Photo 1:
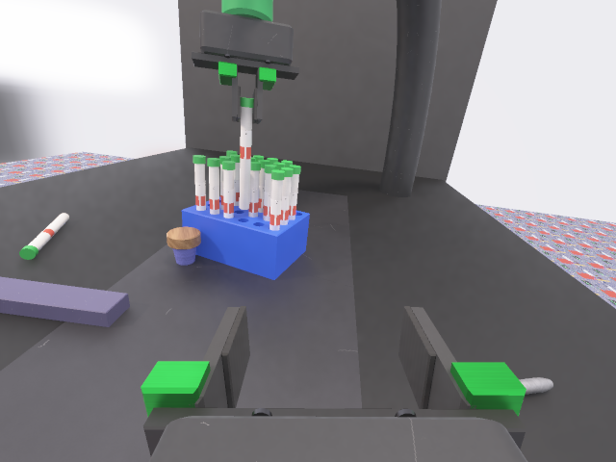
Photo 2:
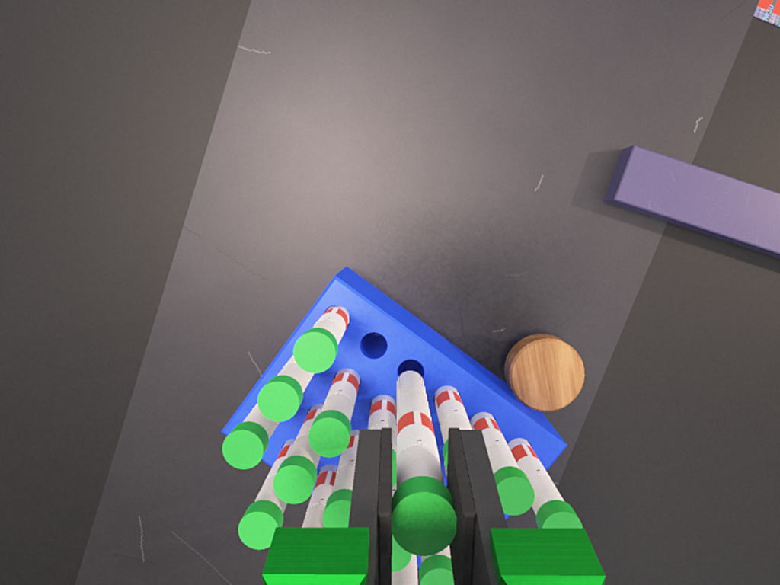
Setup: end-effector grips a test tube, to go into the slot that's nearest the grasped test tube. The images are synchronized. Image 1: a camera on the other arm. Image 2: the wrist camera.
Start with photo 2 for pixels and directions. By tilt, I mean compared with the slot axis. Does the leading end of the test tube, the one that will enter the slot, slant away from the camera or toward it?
away
